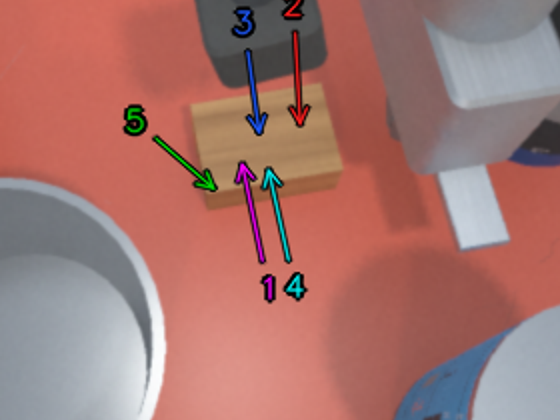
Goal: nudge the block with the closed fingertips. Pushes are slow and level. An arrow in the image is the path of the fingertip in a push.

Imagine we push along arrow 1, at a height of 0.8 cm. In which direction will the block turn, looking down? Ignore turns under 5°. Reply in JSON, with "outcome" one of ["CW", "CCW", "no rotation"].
{"outcome": "CW"}
